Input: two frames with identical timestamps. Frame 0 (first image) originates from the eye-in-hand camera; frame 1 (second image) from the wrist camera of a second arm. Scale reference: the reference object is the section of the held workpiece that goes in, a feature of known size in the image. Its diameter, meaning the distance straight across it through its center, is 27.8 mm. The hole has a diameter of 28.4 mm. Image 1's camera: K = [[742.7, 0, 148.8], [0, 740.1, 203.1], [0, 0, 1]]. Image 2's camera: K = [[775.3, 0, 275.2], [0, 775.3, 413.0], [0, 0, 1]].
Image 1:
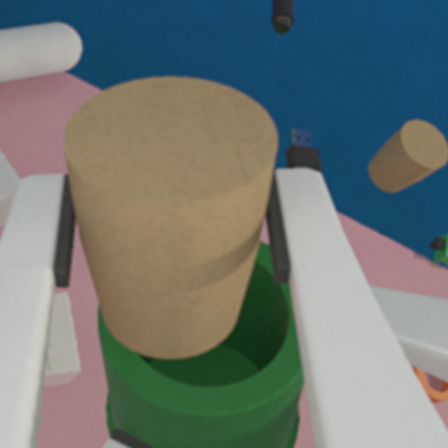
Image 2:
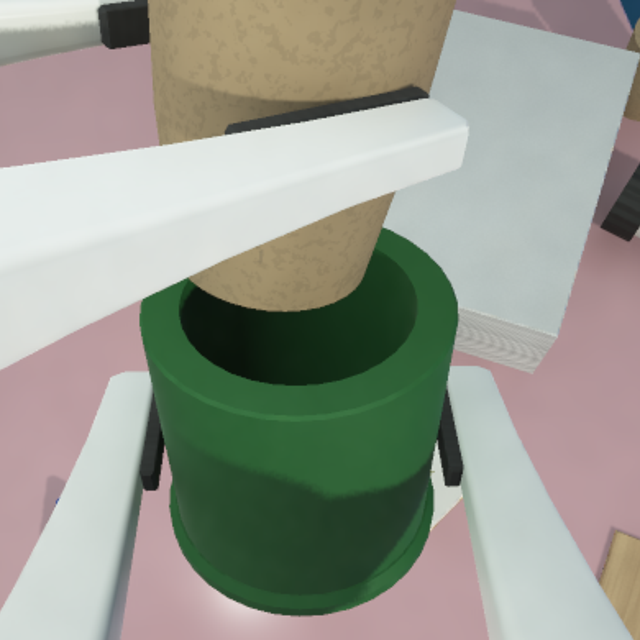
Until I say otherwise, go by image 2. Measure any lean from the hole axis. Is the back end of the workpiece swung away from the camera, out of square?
Yes

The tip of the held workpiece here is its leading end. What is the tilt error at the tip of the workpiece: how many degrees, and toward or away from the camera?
3° toward the camera

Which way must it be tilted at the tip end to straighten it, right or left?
right

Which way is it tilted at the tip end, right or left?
left

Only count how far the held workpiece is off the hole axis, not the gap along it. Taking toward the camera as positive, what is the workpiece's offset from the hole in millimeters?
-5.5 mm

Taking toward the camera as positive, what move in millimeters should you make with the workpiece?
5.5 mm

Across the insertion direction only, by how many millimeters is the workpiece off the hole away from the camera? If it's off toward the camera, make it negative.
+5.5 mm

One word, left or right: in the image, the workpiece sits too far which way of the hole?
left

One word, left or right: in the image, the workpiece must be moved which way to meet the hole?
right

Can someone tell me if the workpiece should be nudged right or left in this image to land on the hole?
It should be nudged right.
